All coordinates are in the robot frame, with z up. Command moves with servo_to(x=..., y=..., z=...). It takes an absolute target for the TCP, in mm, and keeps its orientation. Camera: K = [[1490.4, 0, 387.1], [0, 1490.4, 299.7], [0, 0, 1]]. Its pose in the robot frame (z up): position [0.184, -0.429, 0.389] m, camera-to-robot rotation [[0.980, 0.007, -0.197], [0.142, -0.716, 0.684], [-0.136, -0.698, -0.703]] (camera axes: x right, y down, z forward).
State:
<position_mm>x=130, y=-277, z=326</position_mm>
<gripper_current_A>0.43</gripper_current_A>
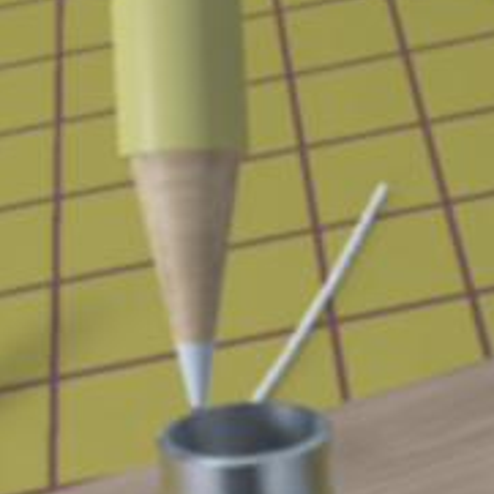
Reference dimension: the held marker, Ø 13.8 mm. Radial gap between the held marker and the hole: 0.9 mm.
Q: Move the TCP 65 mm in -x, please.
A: servo_to(x=65, y=-277, z=326)
